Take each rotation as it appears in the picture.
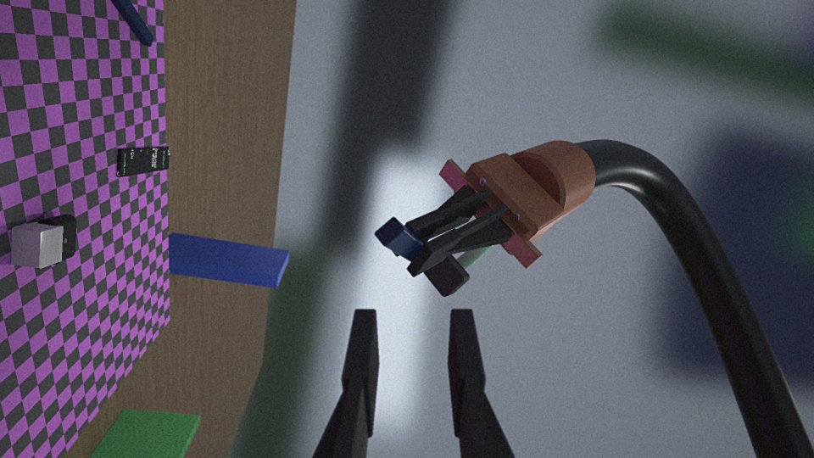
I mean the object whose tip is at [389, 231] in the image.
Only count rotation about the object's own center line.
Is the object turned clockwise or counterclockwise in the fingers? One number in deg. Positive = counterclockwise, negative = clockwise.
0
